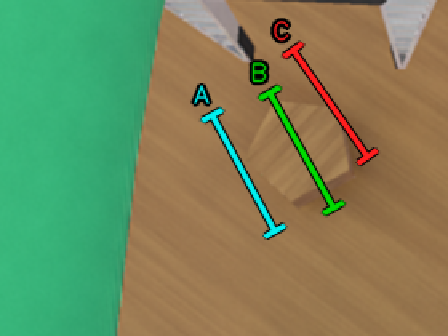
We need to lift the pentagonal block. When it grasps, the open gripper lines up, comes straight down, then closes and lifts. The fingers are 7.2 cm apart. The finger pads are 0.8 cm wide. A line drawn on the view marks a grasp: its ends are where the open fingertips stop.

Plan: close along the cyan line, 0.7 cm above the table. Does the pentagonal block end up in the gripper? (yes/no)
no
